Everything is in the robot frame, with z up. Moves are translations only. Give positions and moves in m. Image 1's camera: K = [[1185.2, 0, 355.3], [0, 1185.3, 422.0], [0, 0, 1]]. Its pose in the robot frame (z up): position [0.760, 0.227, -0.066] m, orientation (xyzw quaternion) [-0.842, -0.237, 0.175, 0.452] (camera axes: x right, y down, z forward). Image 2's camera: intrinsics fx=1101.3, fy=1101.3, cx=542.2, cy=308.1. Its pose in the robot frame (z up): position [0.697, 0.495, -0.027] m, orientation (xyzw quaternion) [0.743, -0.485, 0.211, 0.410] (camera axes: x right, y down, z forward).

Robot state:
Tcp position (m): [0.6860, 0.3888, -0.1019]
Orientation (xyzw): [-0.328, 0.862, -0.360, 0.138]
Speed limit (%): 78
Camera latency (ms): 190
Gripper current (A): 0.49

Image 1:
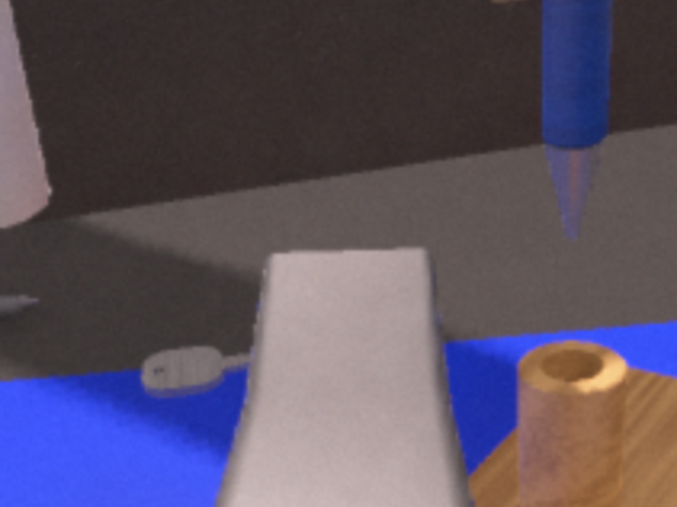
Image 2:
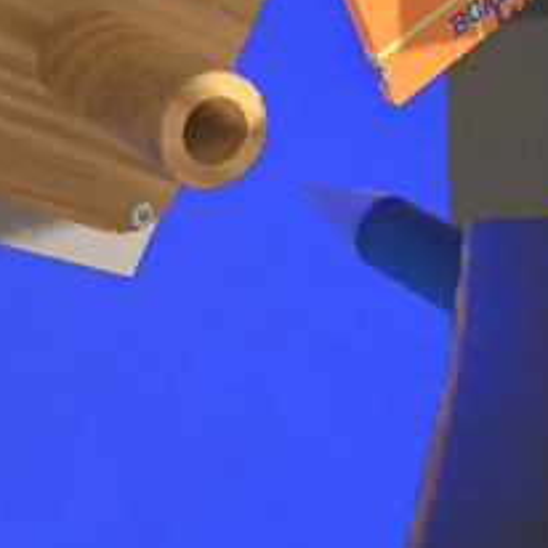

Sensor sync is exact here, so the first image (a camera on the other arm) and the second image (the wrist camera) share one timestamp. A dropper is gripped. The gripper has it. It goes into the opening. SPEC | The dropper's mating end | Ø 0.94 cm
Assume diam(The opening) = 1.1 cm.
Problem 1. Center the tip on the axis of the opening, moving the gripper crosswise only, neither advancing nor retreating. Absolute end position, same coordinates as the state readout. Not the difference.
[0.6862, 0.3889, -0.1019]
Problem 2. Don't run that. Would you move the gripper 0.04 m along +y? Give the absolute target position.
[0.6860, 0.4288, -0.1019]
